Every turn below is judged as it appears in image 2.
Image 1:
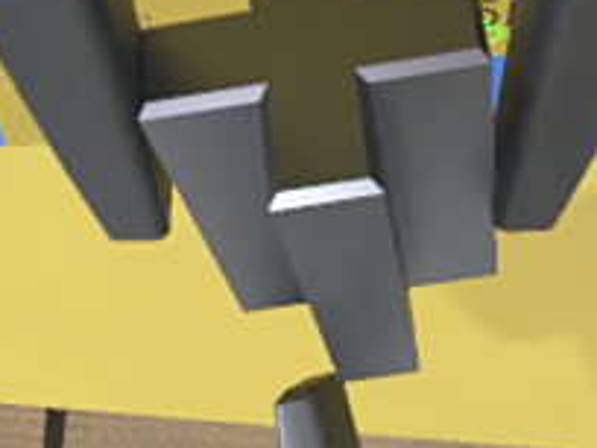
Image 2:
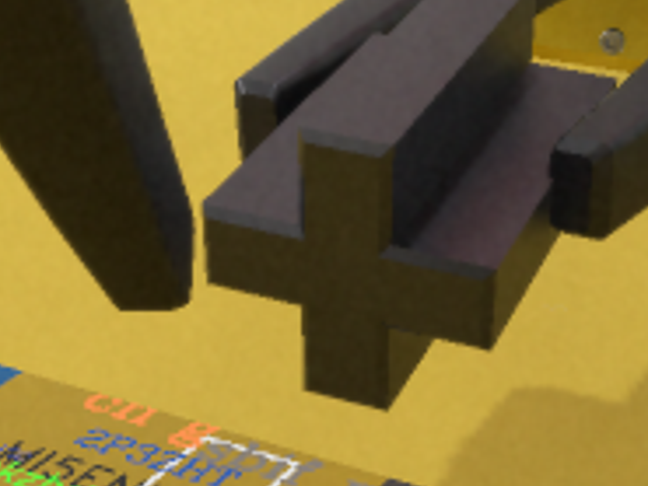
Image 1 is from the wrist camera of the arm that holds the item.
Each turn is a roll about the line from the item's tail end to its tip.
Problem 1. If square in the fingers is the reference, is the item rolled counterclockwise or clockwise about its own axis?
clockwise
